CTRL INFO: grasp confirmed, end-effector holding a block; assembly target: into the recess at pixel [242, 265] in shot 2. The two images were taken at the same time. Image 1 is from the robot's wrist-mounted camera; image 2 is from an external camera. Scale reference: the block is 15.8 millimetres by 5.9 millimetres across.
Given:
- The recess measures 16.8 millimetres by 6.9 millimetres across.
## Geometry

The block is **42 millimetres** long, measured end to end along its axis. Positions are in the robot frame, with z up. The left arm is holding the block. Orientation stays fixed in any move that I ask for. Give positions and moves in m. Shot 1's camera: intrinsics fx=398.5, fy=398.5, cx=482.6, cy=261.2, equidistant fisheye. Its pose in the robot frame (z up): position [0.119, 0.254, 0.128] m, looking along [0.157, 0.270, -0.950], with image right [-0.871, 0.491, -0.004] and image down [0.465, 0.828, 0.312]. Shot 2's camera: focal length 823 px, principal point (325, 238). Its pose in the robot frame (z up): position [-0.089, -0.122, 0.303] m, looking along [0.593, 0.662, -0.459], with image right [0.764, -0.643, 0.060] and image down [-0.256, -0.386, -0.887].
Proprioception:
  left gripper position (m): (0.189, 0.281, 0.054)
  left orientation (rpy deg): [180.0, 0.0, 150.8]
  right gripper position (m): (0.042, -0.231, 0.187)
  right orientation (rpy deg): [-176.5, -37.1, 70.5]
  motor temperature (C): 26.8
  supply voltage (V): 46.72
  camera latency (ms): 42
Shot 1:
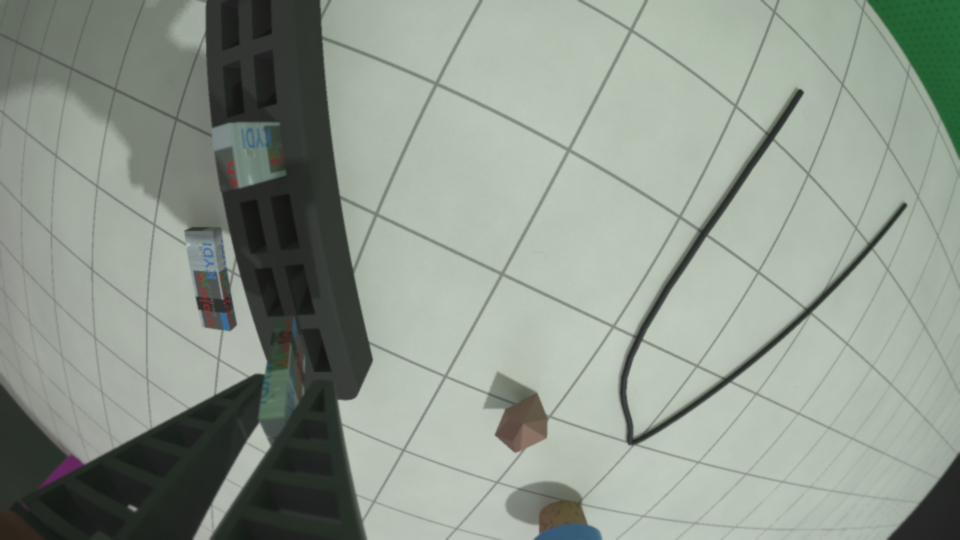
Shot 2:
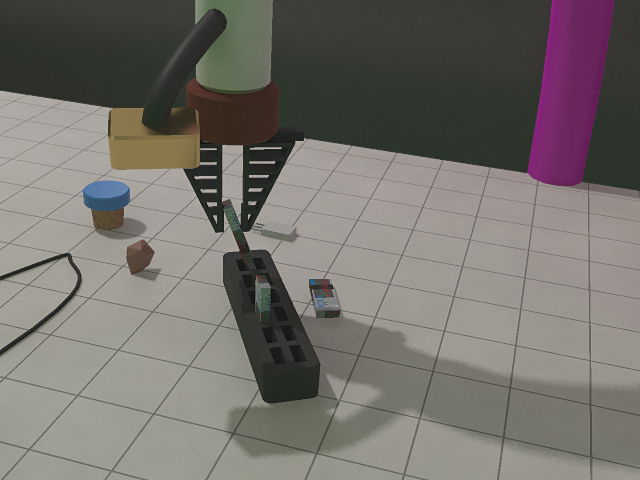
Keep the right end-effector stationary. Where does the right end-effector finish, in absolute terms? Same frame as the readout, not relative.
(0.042, -0.231, 0.187)
